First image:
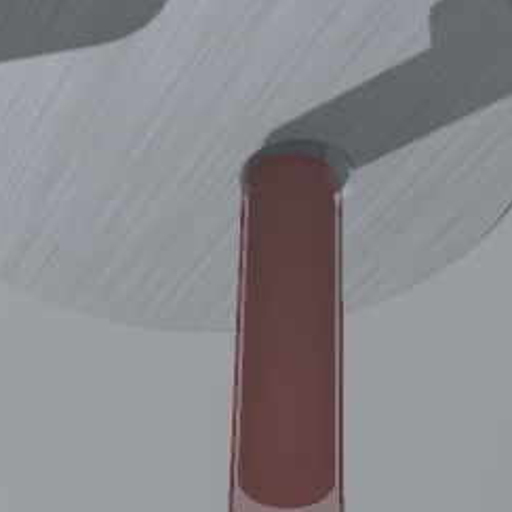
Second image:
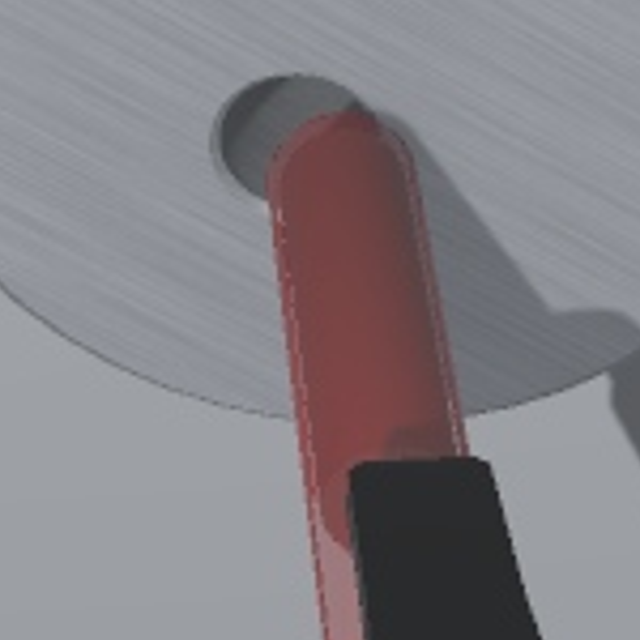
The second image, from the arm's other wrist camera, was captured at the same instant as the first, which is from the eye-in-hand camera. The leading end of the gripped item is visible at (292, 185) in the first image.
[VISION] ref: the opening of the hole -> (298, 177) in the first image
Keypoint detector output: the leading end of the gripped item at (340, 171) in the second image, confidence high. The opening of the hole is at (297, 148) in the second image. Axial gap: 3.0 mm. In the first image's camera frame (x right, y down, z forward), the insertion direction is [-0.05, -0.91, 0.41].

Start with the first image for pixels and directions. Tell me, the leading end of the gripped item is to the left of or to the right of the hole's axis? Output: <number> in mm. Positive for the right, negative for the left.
-0.6

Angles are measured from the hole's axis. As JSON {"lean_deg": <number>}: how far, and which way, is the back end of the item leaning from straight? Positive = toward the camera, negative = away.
{"lean_deg": 7.8}

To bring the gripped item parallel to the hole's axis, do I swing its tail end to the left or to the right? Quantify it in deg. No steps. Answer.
Right, 2.9°

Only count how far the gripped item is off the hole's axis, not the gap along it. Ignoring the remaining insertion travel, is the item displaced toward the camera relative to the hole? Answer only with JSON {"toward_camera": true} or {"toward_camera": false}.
{"toward_camera": true}

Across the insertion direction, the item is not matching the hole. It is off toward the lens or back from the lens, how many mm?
Toward the lens, 2.8 mm.
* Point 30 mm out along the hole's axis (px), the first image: (313, 462)
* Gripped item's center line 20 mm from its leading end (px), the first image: (288, 357)
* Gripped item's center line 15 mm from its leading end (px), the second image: (362, 313)
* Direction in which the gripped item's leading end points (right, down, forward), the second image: [-0.10, -0.66, 0.74]
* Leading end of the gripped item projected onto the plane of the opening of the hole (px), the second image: (342, 142)
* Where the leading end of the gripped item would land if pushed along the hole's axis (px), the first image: (290, 158)
